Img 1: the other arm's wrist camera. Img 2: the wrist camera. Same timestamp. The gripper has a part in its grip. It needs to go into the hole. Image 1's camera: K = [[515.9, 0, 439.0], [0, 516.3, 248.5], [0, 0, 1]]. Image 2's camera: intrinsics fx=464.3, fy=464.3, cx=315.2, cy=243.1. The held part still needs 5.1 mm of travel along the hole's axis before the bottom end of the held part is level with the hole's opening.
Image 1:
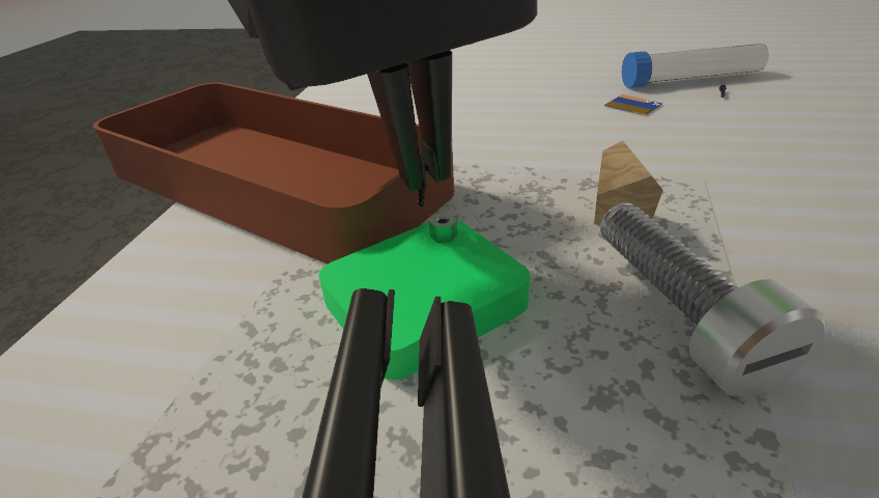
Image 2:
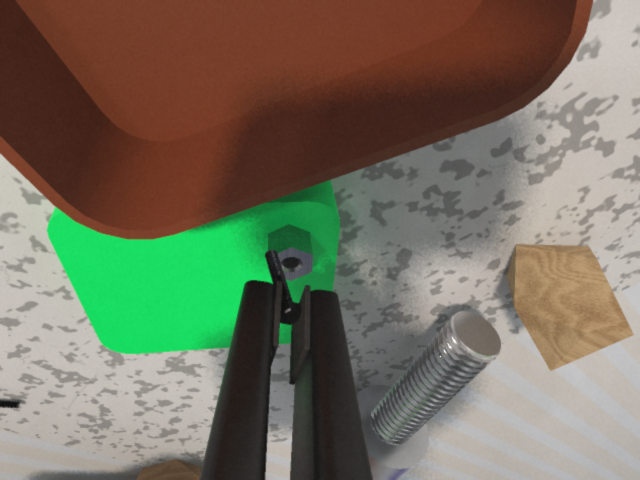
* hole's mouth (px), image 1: (442, 220)
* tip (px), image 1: (420, 205)

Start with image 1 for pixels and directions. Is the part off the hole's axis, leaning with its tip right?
no
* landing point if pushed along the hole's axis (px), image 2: (270, 238)
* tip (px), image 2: (270, 253)
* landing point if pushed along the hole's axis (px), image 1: (421, 215)
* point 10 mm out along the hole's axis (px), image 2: (294, 295)

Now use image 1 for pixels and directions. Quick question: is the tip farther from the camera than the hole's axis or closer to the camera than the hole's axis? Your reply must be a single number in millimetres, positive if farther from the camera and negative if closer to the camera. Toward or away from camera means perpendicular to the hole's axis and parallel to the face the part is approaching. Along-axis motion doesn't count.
+5.6

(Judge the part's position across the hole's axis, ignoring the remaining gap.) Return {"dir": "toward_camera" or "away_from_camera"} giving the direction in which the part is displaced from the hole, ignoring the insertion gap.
{"dir": "away_from_camera"}
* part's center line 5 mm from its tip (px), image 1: (421, 195)
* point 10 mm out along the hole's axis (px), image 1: (441, 200)
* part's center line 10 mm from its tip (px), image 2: (280, 285)
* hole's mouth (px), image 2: (291, 264)
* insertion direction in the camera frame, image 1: [0.05, 0.81, 0.58]

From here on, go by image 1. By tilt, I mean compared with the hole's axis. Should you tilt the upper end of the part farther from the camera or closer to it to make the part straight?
closer
